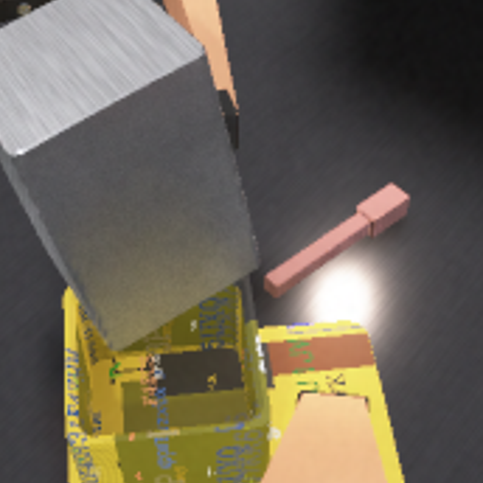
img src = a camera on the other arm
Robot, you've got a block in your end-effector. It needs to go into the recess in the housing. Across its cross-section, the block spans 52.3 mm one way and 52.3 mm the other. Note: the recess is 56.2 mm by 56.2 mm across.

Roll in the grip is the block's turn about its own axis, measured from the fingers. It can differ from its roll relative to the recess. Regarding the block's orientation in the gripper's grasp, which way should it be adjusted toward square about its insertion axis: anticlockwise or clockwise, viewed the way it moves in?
Clockwise

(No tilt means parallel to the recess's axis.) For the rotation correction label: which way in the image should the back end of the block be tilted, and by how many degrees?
Right, 10°

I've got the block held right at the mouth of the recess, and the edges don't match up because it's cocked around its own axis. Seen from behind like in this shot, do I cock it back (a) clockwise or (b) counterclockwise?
a

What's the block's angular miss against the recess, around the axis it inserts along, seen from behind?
24 degrees counterclockwise

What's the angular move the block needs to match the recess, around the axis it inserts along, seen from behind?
24 degrees clockwise

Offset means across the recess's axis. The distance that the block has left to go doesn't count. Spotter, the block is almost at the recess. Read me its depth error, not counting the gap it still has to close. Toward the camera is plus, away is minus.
-15.8 mm

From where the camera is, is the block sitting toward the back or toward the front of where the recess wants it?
back
